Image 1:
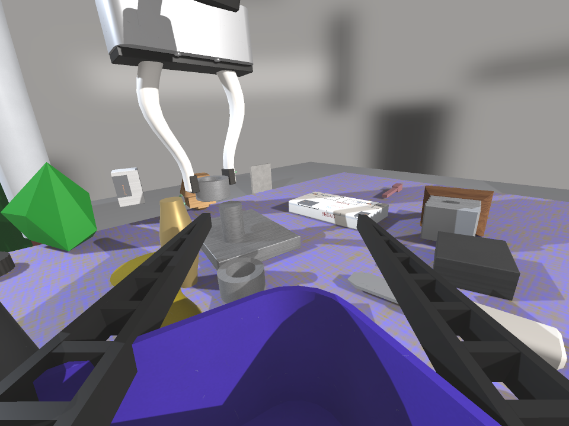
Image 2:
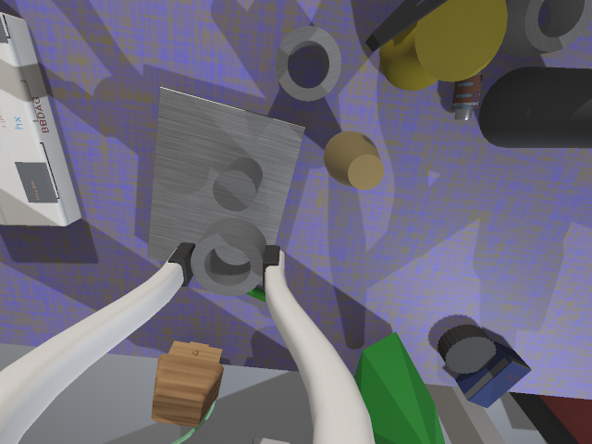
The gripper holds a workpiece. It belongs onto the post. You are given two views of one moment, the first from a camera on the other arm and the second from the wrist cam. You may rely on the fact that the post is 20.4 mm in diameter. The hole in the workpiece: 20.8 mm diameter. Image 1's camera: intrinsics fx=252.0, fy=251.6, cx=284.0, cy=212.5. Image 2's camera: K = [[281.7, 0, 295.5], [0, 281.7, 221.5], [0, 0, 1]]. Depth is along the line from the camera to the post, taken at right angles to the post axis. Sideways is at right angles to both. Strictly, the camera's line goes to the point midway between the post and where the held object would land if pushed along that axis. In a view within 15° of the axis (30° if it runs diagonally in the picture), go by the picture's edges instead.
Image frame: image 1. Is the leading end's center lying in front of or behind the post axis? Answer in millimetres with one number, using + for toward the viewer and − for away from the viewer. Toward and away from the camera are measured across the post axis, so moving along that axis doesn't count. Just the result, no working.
-26

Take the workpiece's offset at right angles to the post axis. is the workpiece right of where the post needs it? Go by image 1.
no

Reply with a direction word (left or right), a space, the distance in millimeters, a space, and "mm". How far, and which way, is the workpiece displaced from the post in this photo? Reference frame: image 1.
left 14 mm
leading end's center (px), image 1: (213, 196)
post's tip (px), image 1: (230, 204)
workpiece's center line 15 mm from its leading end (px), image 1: (211, 181)
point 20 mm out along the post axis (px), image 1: (227, 182)
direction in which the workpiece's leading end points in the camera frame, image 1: [0.05, 0.94, 0.33]
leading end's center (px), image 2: (235, 247)
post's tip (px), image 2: (234, 191)
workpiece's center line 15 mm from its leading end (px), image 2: (229, 262)
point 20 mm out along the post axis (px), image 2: (225, 205)
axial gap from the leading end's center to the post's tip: 2 mm
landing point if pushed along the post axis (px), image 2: (235, 245)
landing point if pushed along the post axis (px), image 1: (214, 198)

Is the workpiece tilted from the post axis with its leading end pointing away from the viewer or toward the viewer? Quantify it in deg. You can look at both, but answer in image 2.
0°

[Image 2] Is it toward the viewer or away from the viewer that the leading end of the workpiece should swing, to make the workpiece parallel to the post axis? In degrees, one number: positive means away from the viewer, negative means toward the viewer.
0
